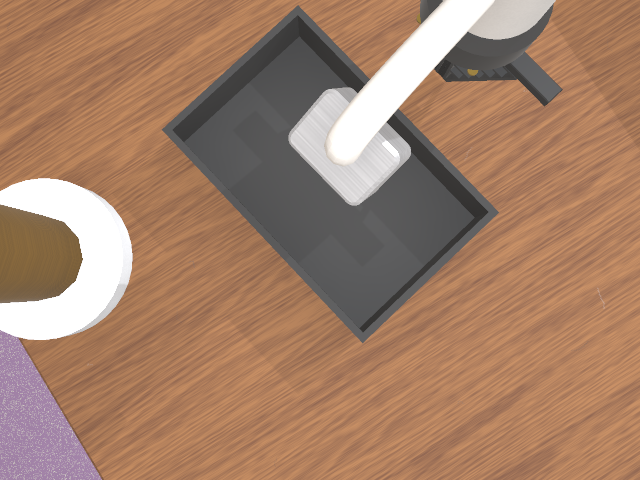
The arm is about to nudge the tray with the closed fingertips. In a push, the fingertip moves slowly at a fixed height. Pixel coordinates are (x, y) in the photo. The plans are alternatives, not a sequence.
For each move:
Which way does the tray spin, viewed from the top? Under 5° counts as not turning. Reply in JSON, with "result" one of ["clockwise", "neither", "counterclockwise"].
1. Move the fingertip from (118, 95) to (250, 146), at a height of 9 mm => {"result": "neither"}
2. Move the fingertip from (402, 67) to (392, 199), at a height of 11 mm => {"result": "clockwise"}
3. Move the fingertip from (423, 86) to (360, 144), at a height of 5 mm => {"result": "neither"}
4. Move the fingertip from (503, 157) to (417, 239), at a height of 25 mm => {"result": "clockwise"}
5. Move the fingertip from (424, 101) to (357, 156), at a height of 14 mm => {"result": "neither"}
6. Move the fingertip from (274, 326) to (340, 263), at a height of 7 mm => {"result": "counterclockwise"}
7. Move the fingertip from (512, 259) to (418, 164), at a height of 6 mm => {"result": "counterclockwise"}
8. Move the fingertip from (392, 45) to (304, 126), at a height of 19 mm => {"result": "counterclockwise"}
